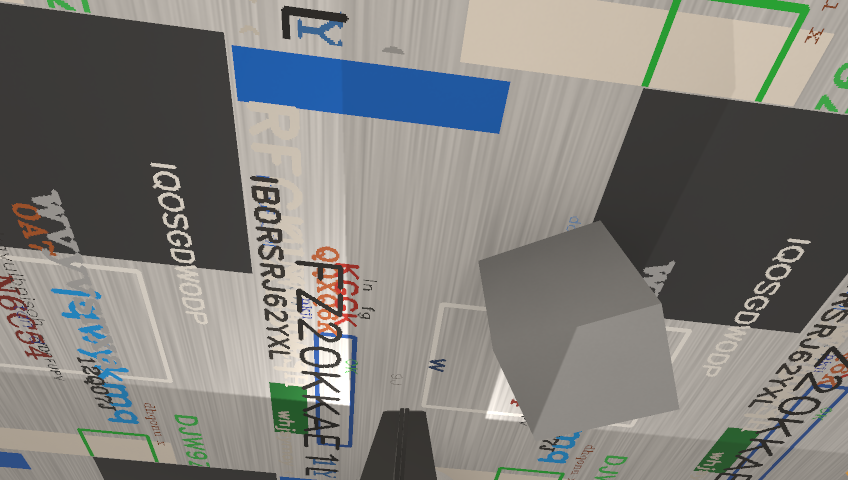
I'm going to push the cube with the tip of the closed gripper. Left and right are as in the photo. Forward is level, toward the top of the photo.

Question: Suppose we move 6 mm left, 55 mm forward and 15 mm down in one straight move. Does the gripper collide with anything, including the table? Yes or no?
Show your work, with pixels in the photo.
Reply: Path of the gripper's tip: [405, 421] to [381, 239]
Height above the table: 30 mm to 15 mm
Nothing is in the way.
Answer: No

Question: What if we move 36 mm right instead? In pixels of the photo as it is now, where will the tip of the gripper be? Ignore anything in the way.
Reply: [525, 424]
